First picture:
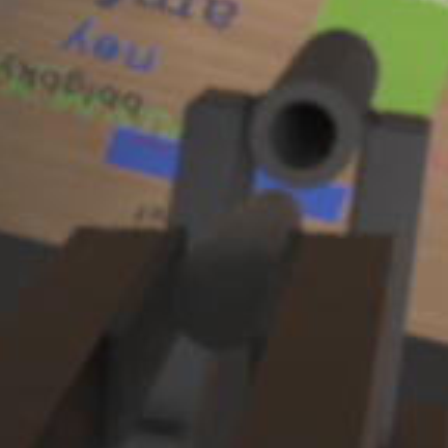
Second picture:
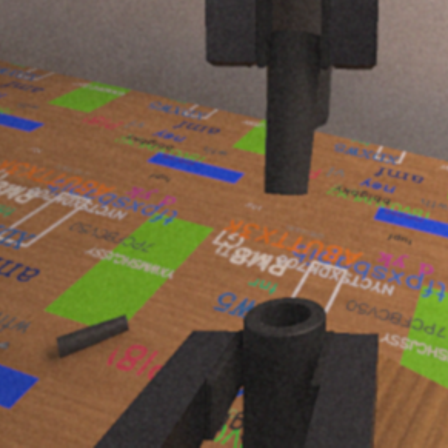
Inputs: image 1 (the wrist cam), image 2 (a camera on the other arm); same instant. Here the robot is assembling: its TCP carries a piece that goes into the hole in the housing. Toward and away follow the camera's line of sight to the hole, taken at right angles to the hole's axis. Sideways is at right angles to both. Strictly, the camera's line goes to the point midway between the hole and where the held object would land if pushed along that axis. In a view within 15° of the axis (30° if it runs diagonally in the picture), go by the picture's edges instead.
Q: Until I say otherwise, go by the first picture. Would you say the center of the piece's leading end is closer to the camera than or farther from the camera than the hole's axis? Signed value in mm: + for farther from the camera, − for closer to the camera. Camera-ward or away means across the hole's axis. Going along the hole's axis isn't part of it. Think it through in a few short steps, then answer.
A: The first picture: tip at (270, 222), hole at (302, 134)
The second picture: tip at (285, 193), hole at (285, 314)
Let g be the gap along the axis, d the offset away from the first picture's camera, and s the offset to the right in the first picture
s ≈ 1.8 mm
In the first picture it looks 12.5 mm out along the axis: 0.31 g + 0.95 d - 0.01 s = 12.5
In the second picture it looks 25.1 mm out along the axis: 0.9 g - 0.37 d - 0.23 s = 25.1
Solving: g = 29.8 mm, d = 3.5 mm
Answer: 3.5
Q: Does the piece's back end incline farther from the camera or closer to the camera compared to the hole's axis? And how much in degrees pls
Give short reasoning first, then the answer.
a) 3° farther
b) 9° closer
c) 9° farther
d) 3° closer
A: Tip at (270, 222)
30 mm back along its center line: (234, 277)
If it were straight, that would be at (221, 320)
The difference has a component of 42.0 px closer to the camera
At about 8.84 px/mm, that's 42.0 / 8.84 = 4.8 mm
Its back end leans asin(4.8 / 30) = 9° that way, so its tip points farther from the camera
Answer: b
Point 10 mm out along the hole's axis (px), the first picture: (293, 153)
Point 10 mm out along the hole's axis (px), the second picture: (286, 272)
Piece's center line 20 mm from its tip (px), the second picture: (292, 104)
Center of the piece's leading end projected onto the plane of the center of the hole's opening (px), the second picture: (284, 322)
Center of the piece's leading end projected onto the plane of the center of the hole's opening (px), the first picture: (302, 157)
